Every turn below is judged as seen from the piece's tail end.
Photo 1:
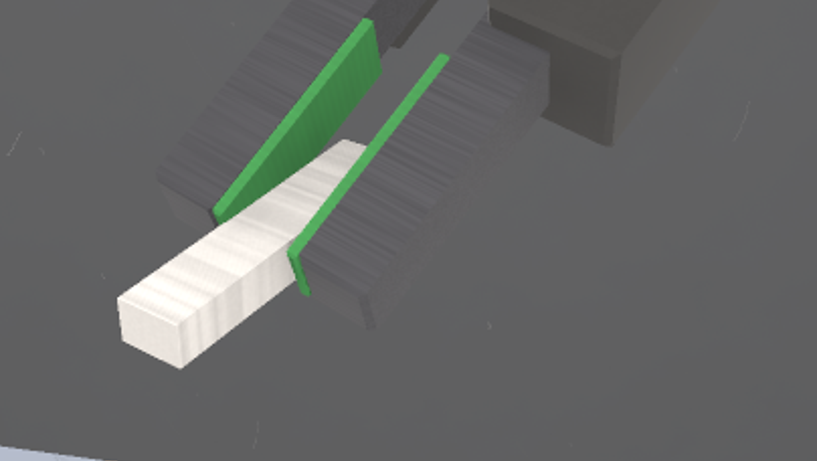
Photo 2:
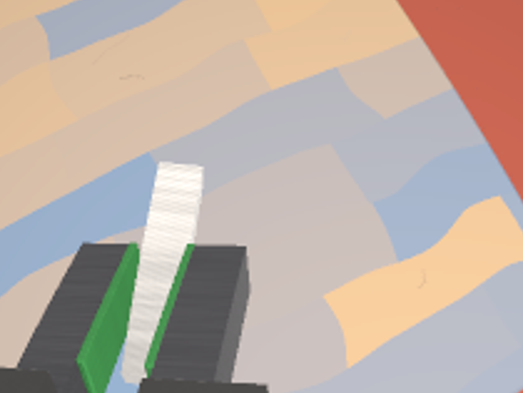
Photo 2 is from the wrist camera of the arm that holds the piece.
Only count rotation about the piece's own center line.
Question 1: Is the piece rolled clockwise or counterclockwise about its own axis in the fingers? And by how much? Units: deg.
Clockwise, 10.0°
